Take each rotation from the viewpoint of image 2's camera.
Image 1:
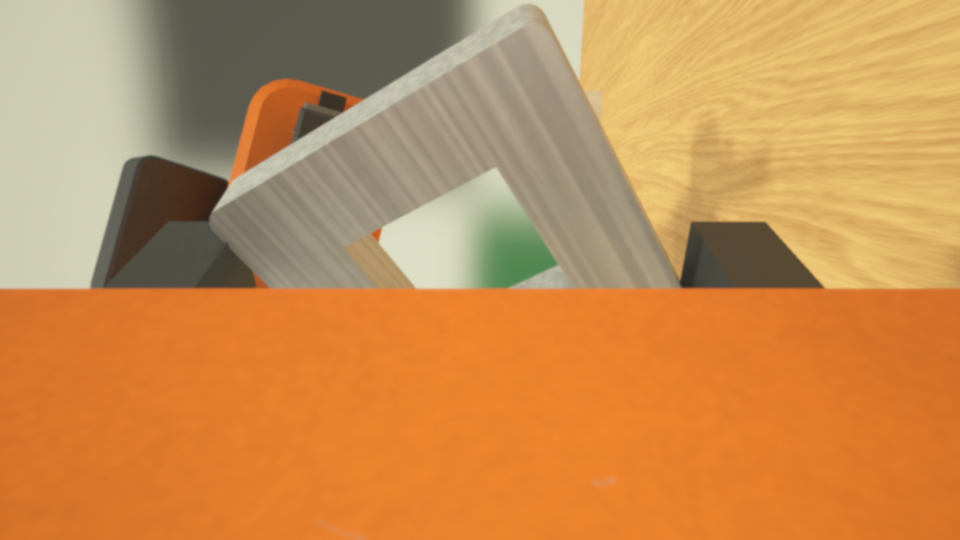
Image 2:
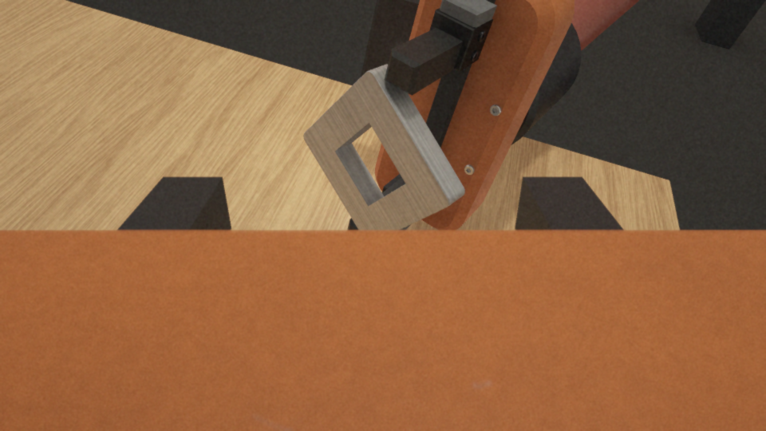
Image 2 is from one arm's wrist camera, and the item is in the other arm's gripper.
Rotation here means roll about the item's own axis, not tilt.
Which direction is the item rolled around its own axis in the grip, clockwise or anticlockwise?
Clockwise
